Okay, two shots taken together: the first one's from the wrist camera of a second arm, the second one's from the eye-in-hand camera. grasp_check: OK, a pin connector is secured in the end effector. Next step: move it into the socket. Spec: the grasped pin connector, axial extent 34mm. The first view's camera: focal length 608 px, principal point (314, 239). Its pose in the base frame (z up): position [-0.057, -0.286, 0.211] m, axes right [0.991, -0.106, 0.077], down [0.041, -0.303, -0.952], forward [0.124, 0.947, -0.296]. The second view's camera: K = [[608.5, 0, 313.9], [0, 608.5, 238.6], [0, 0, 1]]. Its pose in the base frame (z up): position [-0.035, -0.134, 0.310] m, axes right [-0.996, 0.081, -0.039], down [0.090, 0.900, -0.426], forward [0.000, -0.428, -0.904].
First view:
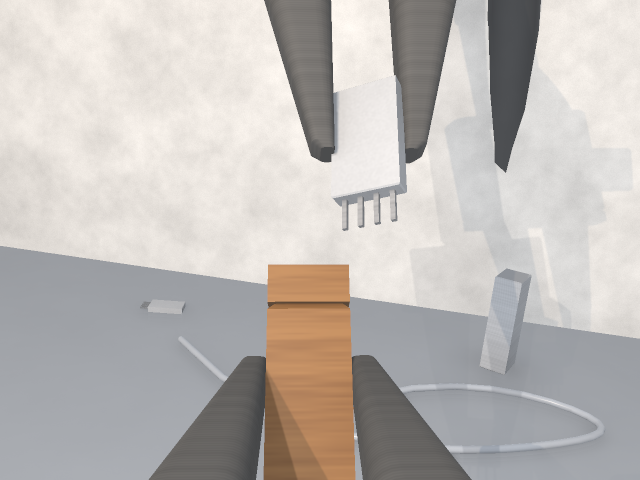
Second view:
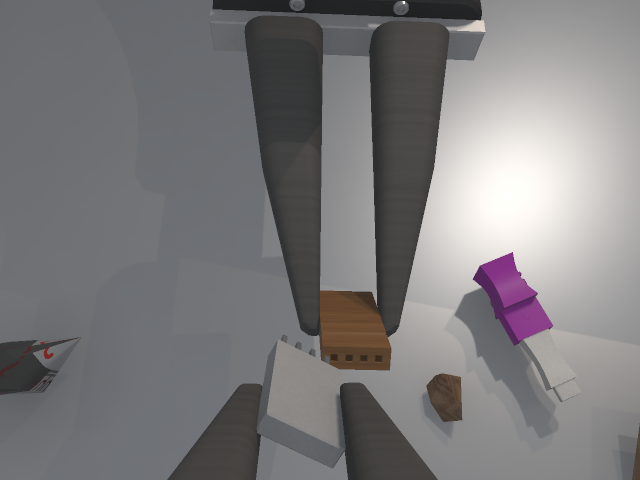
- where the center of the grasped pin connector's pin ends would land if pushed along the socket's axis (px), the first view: (370, 259)
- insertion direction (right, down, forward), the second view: [-0.02, -0.24, 0.97]
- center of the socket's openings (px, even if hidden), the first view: (308, 269)
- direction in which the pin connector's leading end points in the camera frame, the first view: [-0.02, 0.91, -0.42]
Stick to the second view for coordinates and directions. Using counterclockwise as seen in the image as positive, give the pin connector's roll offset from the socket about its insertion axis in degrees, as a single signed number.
-26
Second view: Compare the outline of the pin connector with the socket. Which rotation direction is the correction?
Counterclockwise
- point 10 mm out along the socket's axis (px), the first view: (308, 224)
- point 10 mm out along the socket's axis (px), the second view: (360, 378)
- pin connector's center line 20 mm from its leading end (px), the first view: (367, 141)
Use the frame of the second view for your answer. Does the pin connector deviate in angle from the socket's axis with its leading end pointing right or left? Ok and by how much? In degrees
2° right
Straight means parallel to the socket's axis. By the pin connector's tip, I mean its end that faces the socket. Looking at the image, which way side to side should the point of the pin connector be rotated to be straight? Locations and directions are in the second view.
Left
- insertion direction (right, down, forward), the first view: [0.01, 0.93, -0.37]
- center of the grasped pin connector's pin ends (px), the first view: (369, 225)
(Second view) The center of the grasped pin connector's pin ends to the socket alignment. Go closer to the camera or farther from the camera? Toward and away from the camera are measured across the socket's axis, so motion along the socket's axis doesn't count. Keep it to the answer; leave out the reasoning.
farther
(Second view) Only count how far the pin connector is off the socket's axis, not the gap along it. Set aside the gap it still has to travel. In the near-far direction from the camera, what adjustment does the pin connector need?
Move it farther from the camera.
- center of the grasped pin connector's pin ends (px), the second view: (305, 347)
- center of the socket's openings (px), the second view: (356, 358)
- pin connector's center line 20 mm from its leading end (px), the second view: (302, 396)
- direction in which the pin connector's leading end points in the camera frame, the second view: [0.01, -0.29, 0.96]
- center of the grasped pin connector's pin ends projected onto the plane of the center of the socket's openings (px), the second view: (305, 334)
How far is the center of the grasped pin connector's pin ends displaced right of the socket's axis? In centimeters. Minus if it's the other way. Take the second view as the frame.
-1.13
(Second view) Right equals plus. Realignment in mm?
11.3 mm
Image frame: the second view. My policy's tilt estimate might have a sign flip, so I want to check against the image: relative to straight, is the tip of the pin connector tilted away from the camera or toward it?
The tip is tilted toward the camera.
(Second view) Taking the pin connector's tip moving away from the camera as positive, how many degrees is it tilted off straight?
-3°
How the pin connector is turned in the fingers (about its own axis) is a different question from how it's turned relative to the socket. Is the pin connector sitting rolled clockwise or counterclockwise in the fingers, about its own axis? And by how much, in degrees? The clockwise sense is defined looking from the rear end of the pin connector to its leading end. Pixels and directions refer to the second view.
28° clockwise
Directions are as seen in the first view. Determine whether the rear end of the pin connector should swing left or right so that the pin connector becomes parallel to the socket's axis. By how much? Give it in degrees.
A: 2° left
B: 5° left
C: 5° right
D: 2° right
A
